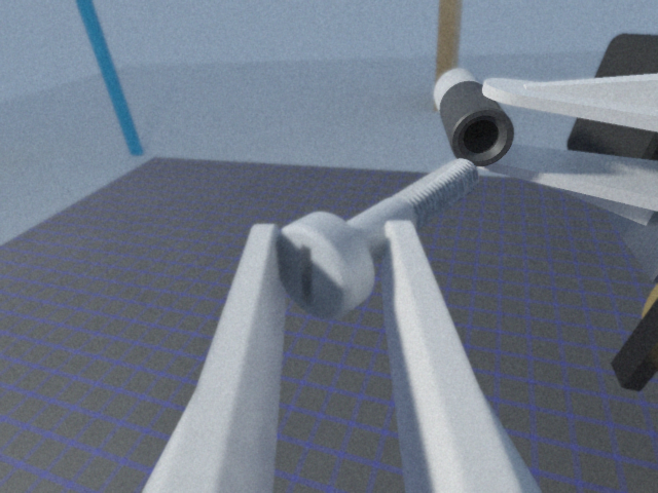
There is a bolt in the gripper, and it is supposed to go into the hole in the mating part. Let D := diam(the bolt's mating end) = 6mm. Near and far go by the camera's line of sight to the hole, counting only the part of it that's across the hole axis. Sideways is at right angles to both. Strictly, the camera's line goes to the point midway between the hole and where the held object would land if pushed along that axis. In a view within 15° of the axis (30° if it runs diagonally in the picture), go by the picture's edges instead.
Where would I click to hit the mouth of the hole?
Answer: (482, 139)

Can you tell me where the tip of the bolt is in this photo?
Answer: (462, 176)

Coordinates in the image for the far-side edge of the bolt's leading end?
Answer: (467, 193)

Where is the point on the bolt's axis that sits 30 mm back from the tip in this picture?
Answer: (343, 253)

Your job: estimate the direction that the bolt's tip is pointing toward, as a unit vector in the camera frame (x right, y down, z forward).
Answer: [0.66, -0.40, 0.64]

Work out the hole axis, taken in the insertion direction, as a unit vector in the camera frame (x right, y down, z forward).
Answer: [0.12, -0.55, 0.83]

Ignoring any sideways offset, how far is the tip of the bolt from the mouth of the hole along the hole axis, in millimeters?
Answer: 21 mm

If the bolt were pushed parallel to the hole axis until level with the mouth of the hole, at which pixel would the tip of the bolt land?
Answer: (447, 134)

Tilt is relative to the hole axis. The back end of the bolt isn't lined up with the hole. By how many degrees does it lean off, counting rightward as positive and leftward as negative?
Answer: -28°

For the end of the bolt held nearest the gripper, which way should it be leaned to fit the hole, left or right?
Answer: right

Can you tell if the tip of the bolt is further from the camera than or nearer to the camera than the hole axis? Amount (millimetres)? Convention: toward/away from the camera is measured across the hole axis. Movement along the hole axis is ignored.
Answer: Nearer, 4 mm

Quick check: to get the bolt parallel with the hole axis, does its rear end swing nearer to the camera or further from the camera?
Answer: Further

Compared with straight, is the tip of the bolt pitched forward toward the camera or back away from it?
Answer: The tip is pitched back away from the camera.

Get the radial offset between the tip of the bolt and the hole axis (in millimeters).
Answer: 7 mm
